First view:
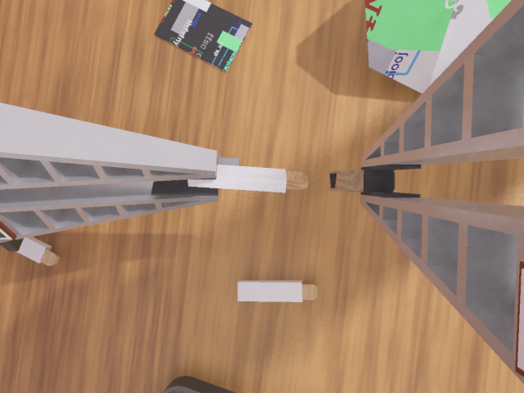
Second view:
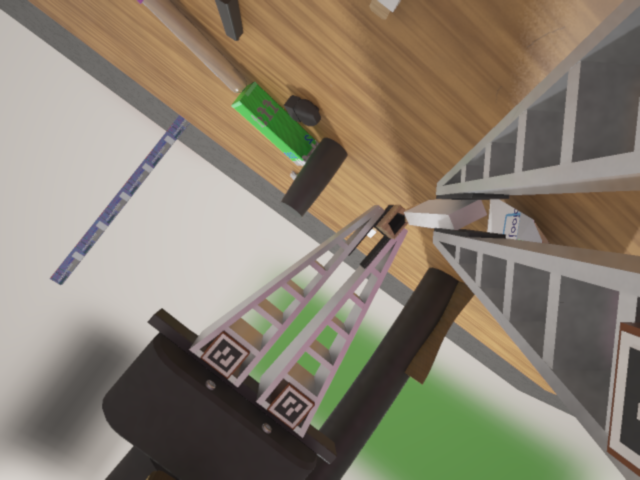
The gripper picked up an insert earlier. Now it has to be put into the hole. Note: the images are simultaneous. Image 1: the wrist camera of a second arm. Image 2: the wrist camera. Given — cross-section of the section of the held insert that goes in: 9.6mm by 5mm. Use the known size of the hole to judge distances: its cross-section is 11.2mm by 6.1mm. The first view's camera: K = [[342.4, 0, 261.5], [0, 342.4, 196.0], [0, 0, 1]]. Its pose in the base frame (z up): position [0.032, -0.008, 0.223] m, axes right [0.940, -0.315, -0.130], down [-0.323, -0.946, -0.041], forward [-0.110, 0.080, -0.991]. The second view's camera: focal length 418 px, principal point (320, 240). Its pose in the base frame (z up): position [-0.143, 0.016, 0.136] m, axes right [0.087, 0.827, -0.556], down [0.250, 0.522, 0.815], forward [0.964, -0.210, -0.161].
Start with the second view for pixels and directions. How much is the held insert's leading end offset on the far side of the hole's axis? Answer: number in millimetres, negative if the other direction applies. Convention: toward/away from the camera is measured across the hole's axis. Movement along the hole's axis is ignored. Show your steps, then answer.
The second view: tip at (410, 211), hole at (397, 222)
The first view: tip at (307, 182), hole at (333, 180)
Let g be the gap along the axis, d the offset away from the second view's camera, and s the offset downward in the second view
s ≈ -5.2 mm
In the second view it looks 5.0 mm out along the axis: 0.26 g + 0.96 d + 0.05 s = 5.0
In the first view it looks 10.9 mm out along the axis: 0.97 g + 0.15 d - 0.21 s = 10.9
Solving: g = 9.7 mm, d = 2.9 mm
Answer: 2.9
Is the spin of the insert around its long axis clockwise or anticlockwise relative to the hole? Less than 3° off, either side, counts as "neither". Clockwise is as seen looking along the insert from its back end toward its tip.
clockwise
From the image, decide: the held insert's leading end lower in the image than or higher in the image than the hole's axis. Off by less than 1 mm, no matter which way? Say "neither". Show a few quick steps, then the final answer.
Tip at (410, 211), hole at (397, 222)
Gap along the axis ≈ 9.7 mm
Pushed straight in, it lands at (404, 211)
Its miss has a component of 11.2 px toward the top of the picture
Scale that way ≈ 2.16 px/mm
Offset = 11.2 / 2.16 = 5.2 mm
Answer: higher
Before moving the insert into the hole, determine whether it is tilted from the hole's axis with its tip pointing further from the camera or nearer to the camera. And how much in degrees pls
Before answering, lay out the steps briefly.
If it were straight, the insert would be seen about 17° from end-on
It's seen about 21° from end-on
Its back end leans 21 - 17 = 4° further from the camera, so its tip points nearer to the camera
Answer: nearer, 4°
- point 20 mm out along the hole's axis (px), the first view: (285, 180)
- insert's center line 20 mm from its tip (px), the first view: (261, 179)
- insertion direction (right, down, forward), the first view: [1.00, 0.00, 0.05]
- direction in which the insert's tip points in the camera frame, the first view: [1.00, 0.07, 0.01]
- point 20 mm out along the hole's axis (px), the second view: (410, 223)
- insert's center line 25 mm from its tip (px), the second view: (434, 213)
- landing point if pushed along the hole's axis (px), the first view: (329, 182)
